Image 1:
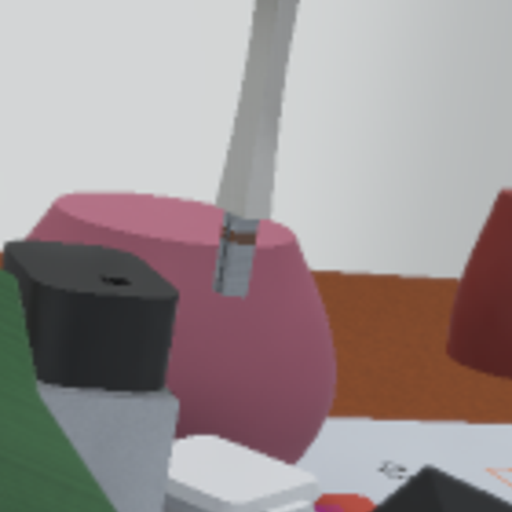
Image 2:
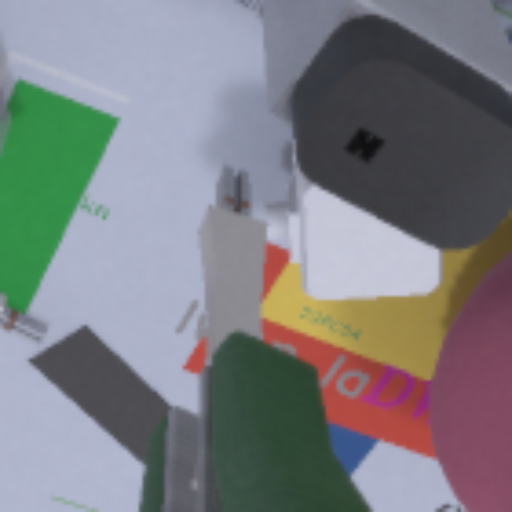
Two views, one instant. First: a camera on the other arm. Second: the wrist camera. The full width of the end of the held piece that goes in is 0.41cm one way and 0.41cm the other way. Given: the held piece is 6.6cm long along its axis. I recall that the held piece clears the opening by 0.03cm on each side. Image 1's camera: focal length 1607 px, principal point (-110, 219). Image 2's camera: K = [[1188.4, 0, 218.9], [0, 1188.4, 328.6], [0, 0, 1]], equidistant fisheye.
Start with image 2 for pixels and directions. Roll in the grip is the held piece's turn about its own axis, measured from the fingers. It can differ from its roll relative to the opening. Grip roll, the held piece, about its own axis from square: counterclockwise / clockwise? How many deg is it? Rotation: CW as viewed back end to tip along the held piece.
Unclear from this view: somewhere between 17 degrees clockwise and 22 degrees counterclockwise. I'd look again from closer, or from another side.

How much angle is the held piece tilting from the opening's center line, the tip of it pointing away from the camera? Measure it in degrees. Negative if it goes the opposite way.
0
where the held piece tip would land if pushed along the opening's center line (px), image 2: (232, 167)
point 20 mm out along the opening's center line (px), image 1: (132, 168)

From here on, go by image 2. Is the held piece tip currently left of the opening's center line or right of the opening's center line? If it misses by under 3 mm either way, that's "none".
left

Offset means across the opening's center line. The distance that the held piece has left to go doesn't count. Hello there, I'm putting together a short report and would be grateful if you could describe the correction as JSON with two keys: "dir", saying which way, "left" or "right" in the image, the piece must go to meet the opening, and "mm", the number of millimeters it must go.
{"dir": "right", "mm": 21.5}

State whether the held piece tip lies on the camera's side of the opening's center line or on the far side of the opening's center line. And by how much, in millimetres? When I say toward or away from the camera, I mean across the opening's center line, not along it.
1.7 mm to the far side

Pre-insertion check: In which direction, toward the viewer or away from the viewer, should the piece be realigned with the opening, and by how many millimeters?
Toward the viewer, 1.7 mm

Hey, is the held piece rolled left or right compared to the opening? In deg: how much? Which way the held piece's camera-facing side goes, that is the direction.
Can't tell exactly from this view: probably between 20 degrees left and 19 degrees right. A closer look or another angle would help.
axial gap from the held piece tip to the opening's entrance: 3.2 mm
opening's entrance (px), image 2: (364, 145)
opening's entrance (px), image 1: (115, 281)
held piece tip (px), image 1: (229, 293)
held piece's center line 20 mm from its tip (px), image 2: (233, 251)
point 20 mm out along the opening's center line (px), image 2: (377, 215)
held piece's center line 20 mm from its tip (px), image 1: (248, 174)
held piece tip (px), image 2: (232, 178)
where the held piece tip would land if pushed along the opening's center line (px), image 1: (226, 312)
